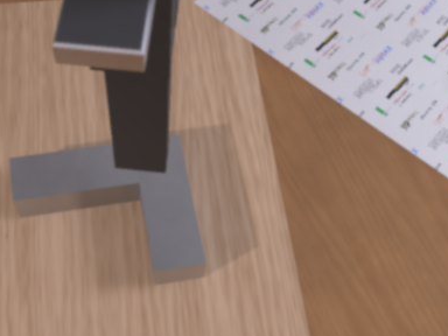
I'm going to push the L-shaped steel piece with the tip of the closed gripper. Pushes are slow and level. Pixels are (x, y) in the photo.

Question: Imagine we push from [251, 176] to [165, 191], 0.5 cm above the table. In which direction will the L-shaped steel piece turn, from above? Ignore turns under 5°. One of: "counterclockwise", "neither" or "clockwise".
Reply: neither
